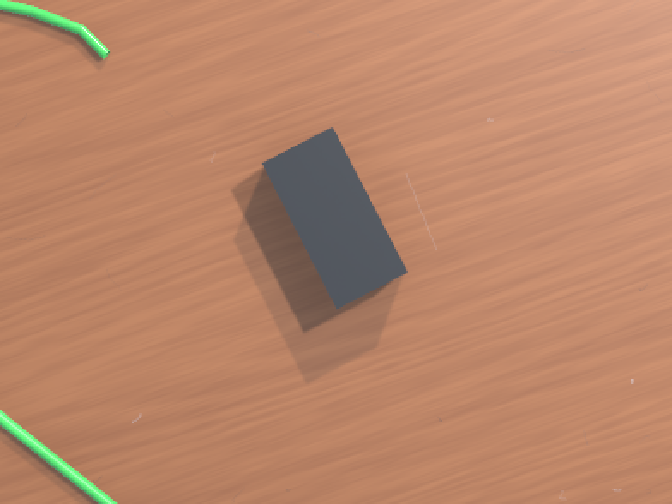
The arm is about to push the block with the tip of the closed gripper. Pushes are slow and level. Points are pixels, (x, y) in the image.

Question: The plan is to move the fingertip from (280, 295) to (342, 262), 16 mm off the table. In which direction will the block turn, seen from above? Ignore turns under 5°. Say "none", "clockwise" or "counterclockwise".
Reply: counterclockwise
